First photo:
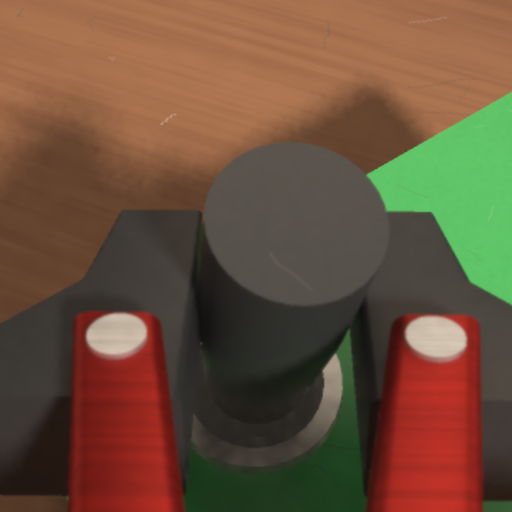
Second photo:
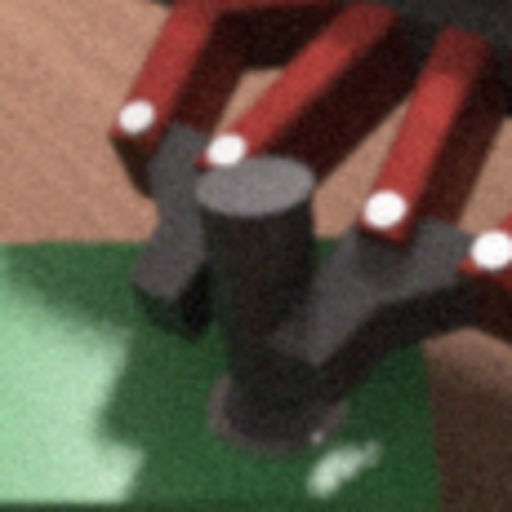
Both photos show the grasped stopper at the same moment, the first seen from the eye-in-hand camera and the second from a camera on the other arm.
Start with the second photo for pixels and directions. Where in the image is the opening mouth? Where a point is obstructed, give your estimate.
x=276, y=404
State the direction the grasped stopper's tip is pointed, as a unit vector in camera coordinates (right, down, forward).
[0.11, 0.86, 0.50]
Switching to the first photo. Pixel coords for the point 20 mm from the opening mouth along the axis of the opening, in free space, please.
x=252, y=280
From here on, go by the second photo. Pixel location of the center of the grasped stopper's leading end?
x=275, y=394
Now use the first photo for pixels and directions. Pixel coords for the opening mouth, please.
x=255, y=380
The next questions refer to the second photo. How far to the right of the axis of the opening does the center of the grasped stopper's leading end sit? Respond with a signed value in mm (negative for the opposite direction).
-0.1
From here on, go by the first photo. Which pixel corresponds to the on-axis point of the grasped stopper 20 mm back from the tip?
x=279, y=285
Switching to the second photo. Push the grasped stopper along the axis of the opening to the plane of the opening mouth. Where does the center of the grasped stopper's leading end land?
x=275, y=404
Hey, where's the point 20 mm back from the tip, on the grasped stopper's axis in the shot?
x=262, y=265
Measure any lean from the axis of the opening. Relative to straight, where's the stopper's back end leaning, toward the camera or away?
It's leaning away from the camera.
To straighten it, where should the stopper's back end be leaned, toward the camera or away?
It should be leaned toward the camera.
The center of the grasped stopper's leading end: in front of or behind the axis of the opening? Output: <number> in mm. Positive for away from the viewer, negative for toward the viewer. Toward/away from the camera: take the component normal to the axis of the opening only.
0.0
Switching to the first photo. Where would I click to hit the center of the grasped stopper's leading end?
x=255, y=372
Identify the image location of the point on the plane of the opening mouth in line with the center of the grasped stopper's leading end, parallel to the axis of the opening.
x=255, y=380
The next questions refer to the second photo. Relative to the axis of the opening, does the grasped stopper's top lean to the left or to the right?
left
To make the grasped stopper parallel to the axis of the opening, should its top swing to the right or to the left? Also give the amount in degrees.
2.9° right
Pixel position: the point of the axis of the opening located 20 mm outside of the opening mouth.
x=271, y=287
